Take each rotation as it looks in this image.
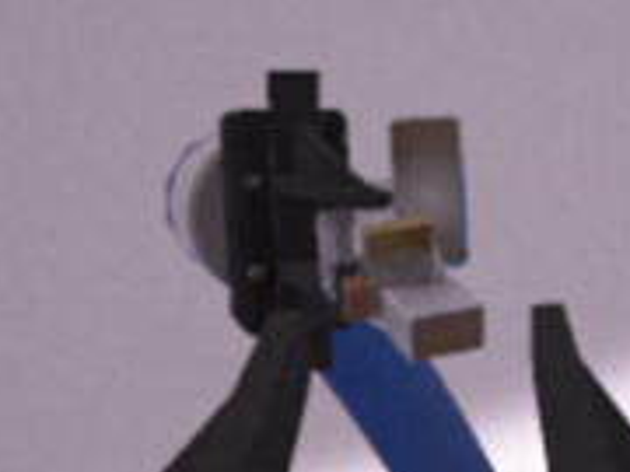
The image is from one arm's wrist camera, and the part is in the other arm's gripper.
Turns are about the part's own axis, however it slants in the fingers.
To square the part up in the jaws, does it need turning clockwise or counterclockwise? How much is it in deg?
5 degrees clockwise

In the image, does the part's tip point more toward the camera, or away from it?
Toward
